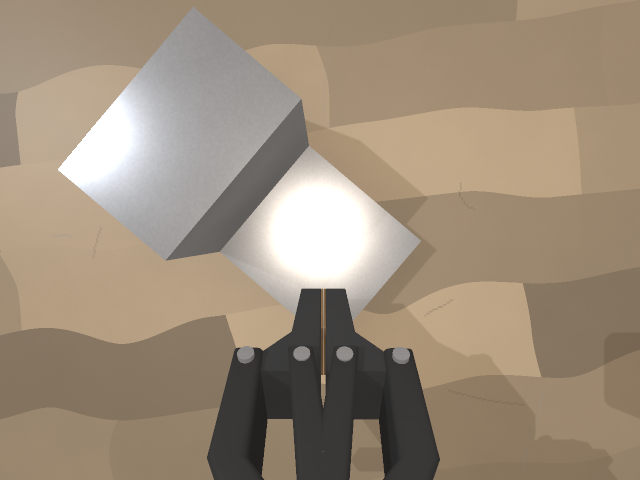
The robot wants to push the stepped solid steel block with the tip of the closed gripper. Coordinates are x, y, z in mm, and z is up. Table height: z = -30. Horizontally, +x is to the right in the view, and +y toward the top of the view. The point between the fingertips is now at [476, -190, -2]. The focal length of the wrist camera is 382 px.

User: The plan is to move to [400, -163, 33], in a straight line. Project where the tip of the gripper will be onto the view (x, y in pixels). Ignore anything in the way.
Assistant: [35, 235]

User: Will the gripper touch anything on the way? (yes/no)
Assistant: yes

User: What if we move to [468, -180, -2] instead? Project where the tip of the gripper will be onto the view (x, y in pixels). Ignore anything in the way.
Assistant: [299, 282]
